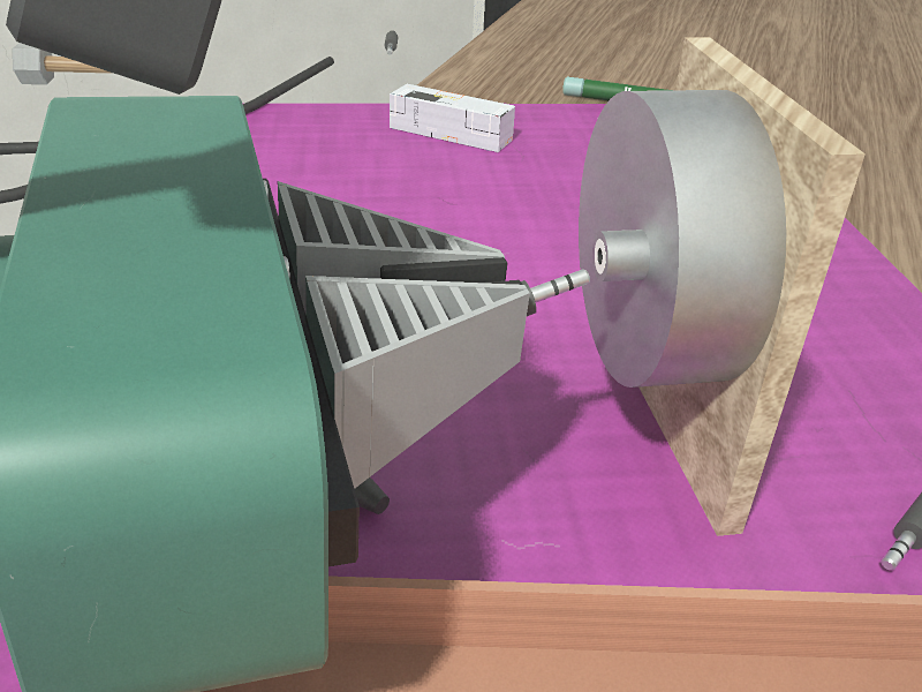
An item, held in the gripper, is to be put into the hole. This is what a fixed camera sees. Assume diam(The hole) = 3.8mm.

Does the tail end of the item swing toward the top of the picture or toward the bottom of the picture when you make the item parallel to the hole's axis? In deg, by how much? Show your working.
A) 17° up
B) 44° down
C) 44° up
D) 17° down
Leading end at (587, 275)
10 mm back along its center line: (546, 290)
If it were straight, that would be at (544, 277)
The difference has a component of 13.1 px toward the bottom of the picture
At about 4.5 px/mm, that's 13.1 / 4.5 = 2.9 mm
Its tail end leans asin(2.9 / 10) = 17° that way, so its leading end points toward the top of the picture
Answer: A
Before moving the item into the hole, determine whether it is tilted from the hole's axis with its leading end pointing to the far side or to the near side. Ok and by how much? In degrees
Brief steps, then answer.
If it were straight, the item would be seen about 73° from end-on
It's seen about 75° from end-on
Its tail end leans 75 - 73 = 2° to the far side, so its leading end points to the near side
Answer: Near side, 2°
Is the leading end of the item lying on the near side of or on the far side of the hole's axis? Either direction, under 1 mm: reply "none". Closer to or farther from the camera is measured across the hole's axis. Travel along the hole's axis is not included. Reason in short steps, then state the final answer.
Leading end at (587, 275), hole at (600, 256)
Gap along the axis ≈ 3.8 mm
Pushed straight in, it lands at (603, 274)
Its miss has a component of 3.2 px to the near side
Scale that way ≈ 1.4 px/mm
Offset = 3.2 / 1.4 = 2.3 mm
Answer: Near side
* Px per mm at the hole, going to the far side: 1.4
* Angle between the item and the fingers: 18°
